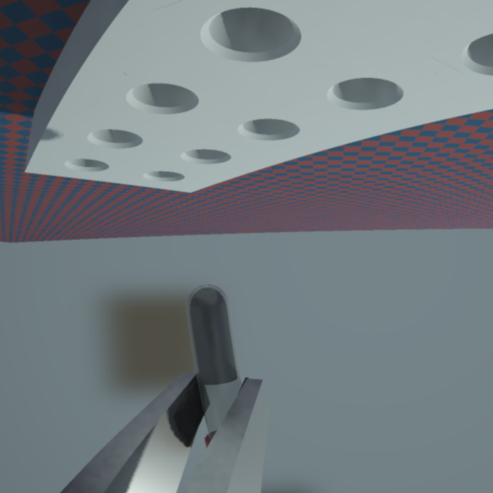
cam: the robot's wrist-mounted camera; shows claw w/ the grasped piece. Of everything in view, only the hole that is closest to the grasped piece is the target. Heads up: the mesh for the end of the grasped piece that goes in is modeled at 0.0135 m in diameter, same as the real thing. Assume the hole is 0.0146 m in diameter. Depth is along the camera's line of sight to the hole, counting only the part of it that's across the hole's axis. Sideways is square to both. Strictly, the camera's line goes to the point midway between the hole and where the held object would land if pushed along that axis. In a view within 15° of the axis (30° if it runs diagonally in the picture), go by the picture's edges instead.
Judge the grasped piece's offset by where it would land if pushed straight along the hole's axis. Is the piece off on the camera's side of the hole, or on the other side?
the camera's side

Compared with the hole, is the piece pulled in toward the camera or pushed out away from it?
Pulled in

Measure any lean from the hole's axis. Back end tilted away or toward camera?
toward

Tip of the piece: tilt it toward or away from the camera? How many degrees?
Toward, 2°

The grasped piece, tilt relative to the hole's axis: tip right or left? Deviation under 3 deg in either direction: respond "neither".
left

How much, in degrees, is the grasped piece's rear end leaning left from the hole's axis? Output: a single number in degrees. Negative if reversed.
-5

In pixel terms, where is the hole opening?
(205, 157)

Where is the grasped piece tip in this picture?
(205, 285)

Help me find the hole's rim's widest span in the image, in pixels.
43 px

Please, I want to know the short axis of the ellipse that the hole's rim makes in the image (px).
13 px

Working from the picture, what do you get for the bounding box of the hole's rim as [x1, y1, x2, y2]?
[184, 150, 227, 163]

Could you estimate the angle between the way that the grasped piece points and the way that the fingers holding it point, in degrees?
65 deg

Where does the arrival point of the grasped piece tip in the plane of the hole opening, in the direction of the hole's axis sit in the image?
(207, 149)

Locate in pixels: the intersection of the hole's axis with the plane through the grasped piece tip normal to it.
(204, 284)

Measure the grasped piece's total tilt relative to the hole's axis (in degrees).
5 deg
